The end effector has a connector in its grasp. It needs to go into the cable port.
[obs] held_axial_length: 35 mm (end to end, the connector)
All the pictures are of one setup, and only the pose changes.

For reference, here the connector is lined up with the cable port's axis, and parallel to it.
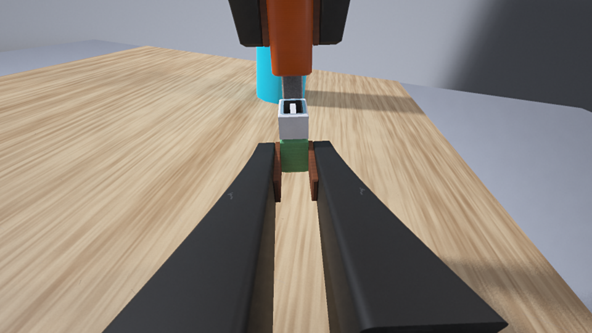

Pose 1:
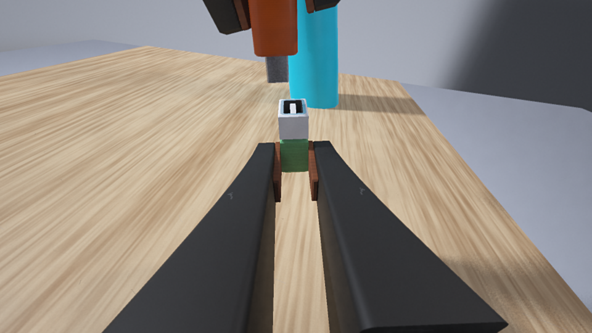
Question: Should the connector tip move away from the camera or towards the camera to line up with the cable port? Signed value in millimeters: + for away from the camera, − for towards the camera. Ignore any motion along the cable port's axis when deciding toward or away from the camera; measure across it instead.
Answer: +3
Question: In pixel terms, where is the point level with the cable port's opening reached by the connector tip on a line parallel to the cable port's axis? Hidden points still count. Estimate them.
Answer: (279, 110)
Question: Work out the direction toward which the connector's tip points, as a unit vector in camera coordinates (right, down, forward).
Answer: [0.02, 0.81, 0.59]

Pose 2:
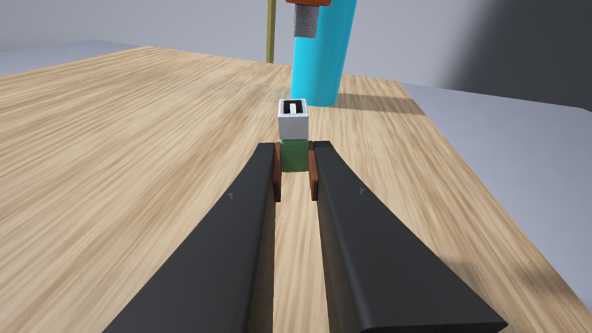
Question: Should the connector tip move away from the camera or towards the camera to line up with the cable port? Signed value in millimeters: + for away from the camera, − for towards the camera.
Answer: 0
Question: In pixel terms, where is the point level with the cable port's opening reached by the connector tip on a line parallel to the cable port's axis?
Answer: (304, 105)
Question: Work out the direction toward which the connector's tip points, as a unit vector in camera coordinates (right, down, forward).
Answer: [-0.08, 0.81, 0.59]

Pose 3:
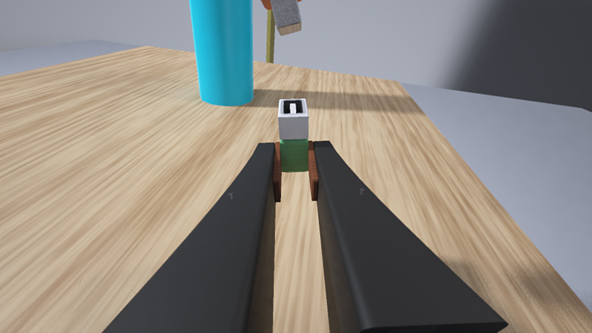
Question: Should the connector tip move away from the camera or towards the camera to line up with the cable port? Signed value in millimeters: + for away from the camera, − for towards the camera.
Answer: +5
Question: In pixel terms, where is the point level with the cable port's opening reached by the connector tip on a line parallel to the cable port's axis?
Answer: (292, 112)
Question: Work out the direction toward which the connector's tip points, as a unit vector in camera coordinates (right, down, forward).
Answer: [0.23, 0.91, 0.35]
